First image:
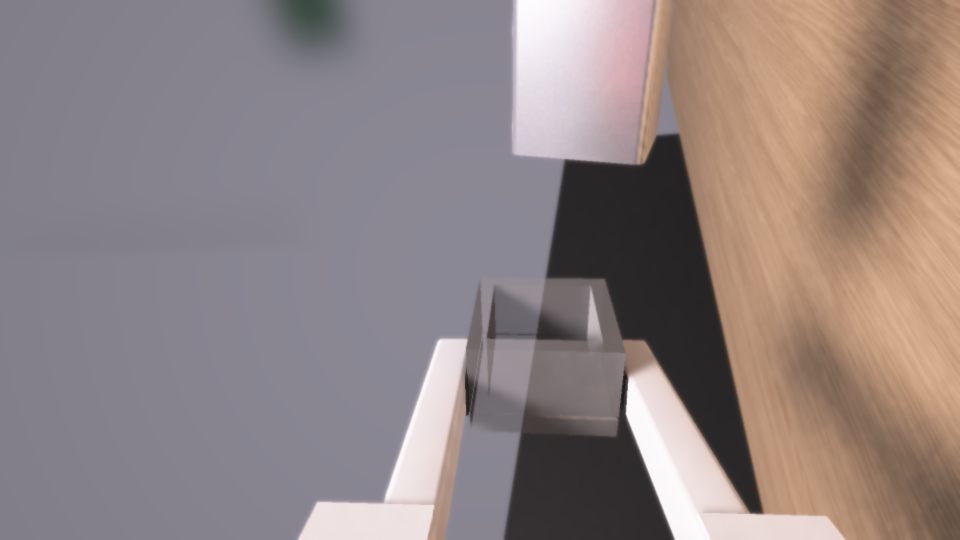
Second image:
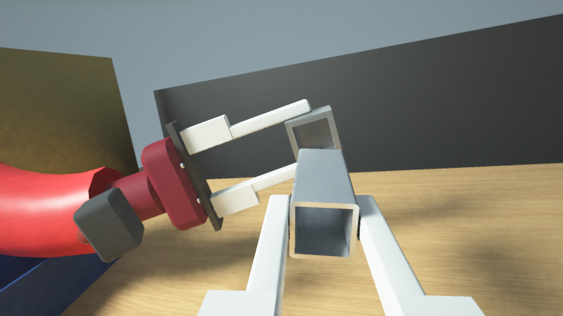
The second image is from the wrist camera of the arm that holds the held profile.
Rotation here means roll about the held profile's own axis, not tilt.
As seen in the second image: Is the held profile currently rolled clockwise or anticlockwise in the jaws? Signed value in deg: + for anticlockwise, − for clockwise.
-1.8
